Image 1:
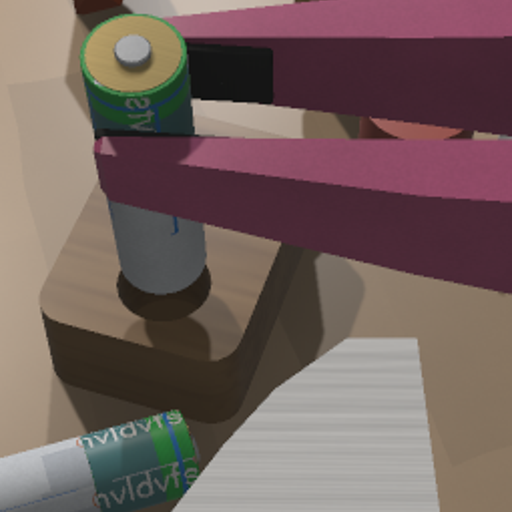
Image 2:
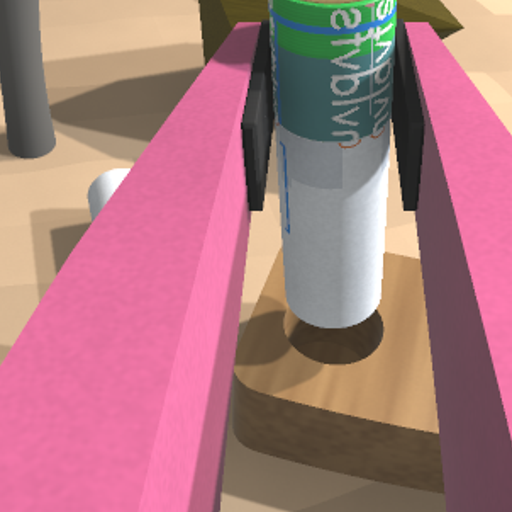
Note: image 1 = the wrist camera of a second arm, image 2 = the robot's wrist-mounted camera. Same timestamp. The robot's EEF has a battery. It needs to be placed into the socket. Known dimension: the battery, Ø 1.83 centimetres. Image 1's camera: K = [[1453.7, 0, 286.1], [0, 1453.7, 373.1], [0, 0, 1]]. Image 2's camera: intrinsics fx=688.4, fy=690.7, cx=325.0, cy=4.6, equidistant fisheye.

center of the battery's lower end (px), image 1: [163, 257]
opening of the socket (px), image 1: [164, 283]
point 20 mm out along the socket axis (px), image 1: [158, 223]
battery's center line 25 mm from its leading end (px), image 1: [153, 188]
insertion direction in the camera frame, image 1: [-0.01, 0.55, 0.83]
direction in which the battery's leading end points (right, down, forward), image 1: [0.00, 0.46, 0.89]
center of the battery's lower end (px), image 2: [333, 293]
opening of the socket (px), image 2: [334, 324]
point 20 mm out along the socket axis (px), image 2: [345, 259]
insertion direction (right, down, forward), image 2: [-0.10, 0.90, 0.42]
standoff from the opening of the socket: 11 mm
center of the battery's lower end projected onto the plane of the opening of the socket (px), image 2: [327, 326]
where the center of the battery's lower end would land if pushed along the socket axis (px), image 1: [166, 288]
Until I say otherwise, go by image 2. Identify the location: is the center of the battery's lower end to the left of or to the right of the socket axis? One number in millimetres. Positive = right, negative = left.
-1
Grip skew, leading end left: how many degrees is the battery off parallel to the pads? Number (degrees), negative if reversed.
0
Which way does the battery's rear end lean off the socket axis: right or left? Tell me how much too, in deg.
left, 6°
